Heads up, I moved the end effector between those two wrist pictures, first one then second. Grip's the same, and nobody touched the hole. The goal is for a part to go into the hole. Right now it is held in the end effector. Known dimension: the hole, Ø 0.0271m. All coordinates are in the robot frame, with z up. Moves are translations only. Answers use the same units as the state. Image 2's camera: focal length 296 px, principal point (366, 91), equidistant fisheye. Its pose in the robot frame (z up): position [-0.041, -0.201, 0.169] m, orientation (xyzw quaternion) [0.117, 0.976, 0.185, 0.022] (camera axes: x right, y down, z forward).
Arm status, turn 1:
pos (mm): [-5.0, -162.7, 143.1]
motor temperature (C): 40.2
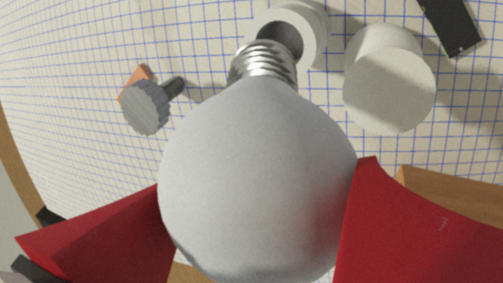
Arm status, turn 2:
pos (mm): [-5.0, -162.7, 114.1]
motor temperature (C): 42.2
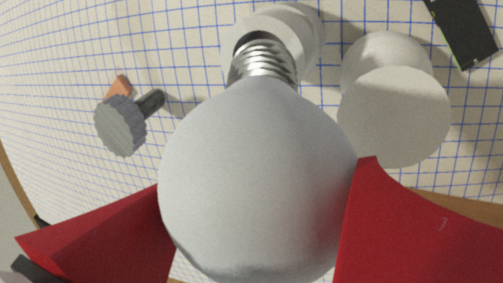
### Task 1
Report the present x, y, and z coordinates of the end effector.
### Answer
[-5.0, -162.7, 114.1]

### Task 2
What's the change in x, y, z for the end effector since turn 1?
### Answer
[0.0, 0.0, -29.0]

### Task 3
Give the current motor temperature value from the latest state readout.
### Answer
42.2 C
